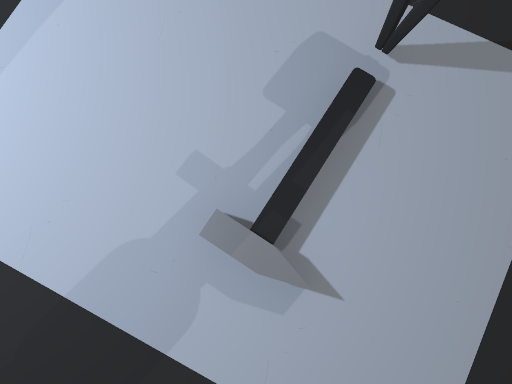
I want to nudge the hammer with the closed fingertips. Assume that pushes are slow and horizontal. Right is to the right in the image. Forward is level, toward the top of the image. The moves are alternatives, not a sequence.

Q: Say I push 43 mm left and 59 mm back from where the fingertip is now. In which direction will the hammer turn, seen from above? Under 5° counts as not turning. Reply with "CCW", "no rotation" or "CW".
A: no rotation

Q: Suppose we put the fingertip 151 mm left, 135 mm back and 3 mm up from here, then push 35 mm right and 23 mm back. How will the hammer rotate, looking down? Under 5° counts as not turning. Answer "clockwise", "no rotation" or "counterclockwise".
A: counterclockwise

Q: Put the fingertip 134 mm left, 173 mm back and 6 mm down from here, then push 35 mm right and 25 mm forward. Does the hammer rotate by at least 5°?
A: No.

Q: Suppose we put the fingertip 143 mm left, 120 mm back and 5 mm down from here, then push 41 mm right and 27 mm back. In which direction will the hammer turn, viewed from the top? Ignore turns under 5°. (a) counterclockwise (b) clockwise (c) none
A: c

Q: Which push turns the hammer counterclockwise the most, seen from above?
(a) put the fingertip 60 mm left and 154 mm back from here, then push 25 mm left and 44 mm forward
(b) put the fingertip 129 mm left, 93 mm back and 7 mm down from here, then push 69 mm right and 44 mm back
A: (a)

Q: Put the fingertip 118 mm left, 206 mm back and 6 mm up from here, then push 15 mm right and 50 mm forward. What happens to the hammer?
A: It slides along with almost no turn.

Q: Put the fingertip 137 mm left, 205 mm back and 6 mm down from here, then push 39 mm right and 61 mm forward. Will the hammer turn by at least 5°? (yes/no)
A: no

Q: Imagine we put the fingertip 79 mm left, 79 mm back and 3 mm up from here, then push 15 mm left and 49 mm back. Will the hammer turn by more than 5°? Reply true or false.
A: true

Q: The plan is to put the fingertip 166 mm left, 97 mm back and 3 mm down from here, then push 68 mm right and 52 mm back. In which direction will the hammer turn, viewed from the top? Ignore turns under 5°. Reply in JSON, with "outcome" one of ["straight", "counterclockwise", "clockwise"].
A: {"outcome": "straight"}
